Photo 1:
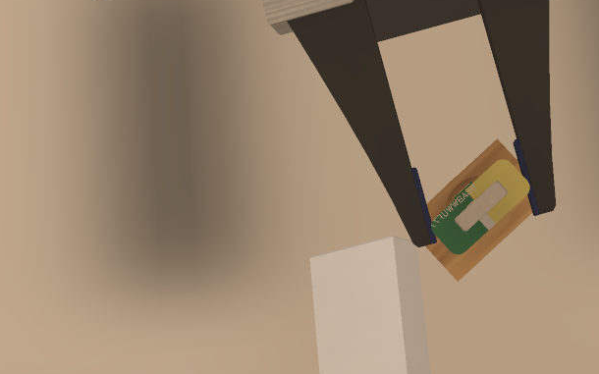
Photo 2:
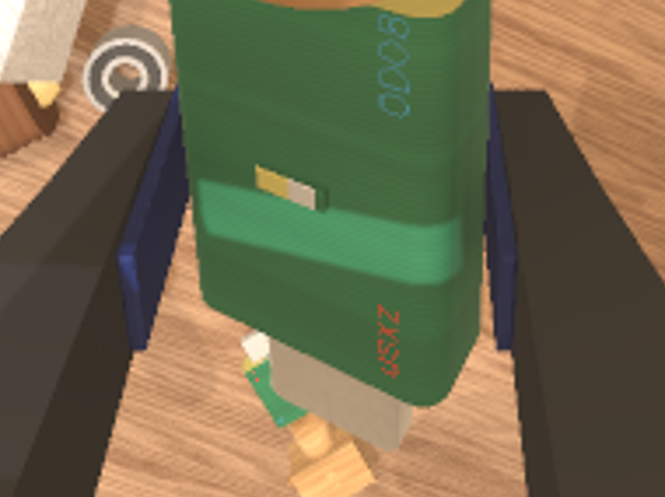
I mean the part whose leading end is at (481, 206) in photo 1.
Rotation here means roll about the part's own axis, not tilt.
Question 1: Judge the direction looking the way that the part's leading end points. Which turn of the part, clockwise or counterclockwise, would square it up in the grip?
counterclockwise

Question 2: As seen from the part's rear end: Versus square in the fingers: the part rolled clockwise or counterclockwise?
clockwise

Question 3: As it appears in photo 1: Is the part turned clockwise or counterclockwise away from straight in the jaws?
counterclockwise

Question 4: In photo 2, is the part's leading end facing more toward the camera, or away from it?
away

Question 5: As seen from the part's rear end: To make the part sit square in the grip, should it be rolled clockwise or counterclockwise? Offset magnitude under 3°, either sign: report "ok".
counterclockwise
